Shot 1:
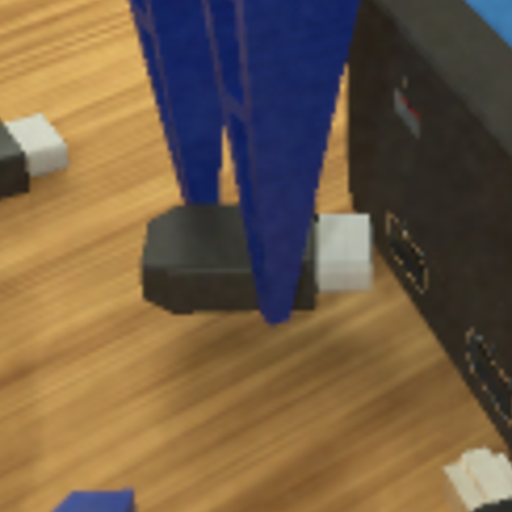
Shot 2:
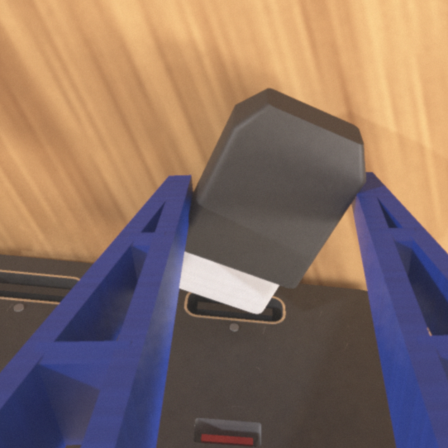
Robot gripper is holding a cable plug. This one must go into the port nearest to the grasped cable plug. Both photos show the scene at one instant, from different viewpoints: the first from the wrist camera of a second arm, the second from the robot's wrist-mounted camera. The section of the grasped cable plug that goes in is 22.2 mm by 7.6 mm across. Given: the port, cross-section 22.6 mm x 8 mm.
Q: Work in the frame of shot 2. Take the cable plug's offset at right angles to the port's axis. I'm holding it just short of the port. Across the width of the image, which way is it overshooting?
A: To the left.
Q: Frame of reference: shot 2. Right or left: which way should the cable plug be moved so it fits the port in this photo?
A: right
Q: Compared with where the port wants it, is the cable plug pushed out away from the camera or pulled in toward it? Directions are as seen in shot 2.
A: Pulled in
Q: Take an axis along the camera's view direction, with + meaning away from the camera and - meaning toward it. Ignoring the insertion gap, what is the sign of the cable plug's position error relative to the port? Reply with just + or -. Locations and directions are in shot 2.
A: -
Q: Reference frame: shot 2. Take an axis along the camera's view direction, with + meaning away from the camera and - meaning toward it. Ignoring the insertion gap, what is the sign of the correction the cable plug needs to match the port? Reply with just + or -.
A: +
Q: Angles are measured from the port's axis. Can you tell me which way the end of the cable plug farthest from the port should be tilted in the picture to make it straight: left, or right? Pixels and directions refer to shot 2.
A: Left
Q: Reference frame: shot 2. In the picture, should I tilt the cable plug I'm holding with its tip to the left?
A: No
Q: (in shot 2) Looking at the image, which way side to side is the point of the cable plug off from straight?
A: Left
